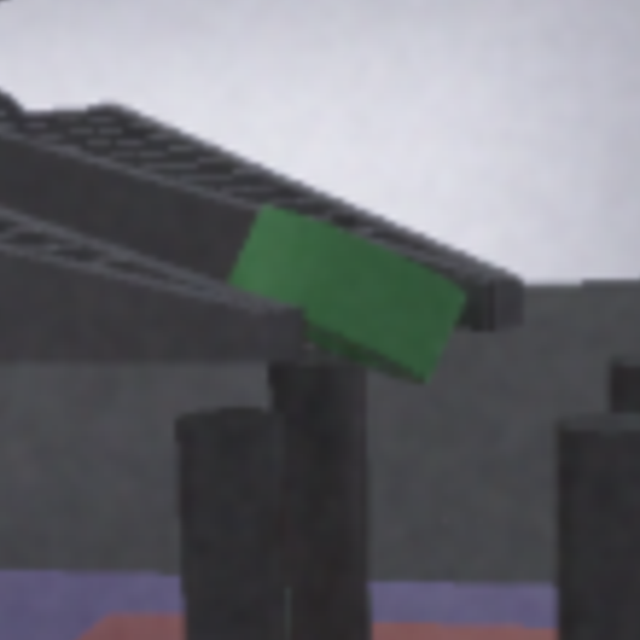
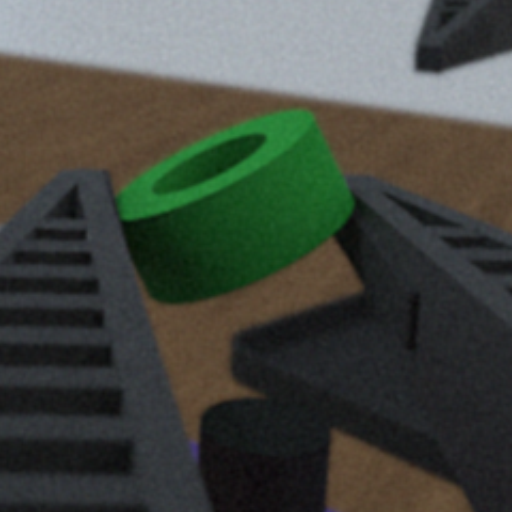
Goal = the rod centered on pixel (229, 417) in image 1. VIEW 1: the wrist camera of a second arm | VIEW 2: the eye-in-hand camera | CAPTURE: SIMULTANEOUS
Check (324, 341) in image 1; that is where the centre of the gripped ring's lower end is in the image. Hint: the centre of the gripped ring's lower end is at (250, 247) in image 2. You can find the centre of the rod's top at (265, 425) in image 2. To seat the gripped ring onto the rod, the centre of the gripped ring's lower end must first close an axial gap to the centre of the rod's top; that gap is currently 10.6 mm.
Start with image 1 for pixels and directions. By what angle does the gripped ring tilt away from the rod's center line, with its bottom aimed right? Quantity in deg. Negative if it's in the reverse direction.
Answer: -25
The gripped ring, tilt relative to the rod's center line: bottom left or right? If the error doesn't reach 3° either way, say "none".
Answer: left
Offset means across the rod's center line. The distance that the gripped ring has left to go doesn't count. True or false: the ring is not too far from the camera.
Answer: True
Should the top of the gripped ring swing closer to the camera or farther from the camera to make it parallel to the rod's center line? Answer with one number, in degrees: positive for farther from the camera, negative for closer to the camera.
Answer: -13
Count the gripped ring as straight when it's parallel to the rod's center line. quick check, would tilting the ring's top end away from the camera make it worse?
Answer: yes
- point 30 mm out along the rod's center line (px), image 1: (220, 145)
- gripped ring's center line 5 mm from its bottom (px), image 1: (344, 297)
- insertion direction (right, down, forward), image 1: [0.05, 0.97, 0.23]
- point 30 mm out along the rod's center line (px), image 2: (286, 111)
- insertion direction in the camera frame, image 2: [-0.02, 0.97, 0.24]
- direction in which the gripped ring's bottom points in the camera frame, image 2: [0.45, 0.88, 0.14]
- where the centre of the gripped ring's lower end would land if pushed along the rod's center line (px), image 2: (244, 343)
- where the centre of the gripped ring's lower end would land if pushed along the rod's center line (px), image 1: (327, 441)
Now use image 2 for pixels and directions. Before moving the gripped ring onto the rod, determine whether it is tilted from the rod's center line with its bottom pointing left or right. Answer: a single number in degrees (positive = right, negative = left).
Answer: 29
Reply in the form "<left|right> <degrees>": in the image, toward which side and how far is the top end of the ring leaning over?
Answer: left 29
